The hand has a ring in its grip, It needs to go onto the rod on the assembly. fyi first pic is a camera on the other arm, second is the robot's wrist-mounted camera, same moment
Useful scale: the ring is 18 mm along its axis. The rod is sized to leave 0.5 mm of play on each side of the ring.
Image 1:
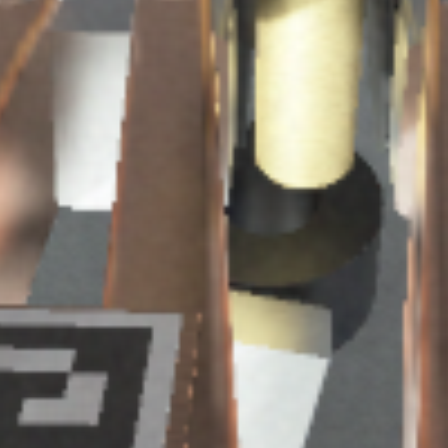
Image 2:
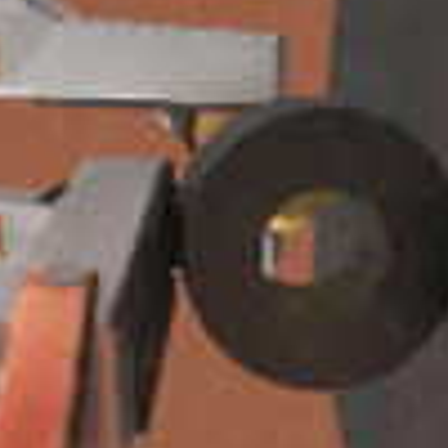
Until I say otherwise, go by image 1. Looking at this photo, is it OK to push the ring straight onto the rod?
Not yet. Move the ring 4.8 mm right. Then push it straight on.
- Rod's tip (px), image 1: (304, 162)
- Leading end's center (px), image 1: (268, 197)
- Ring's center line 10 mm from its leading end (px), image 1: (267, 245)
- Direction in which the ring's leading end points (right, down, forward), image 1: [0.03, -0.77, -0.64]
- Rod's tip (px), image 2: (289, 181)
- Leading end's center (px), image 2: (301, 227)
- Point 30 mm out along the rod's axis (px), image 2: (331, 218)
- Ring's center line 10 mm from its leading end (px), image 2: (314, 241)
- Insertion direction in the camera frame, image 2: [-0.16, -0.28, 0.95]
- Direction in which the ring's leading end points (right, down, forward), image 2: [-0.16, -0.28, 0.95]
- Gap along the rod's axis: 7.4 mm
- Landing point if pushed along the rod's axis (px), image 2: (291, 218)
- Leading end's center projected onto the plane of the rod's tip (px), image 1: (269, 159)
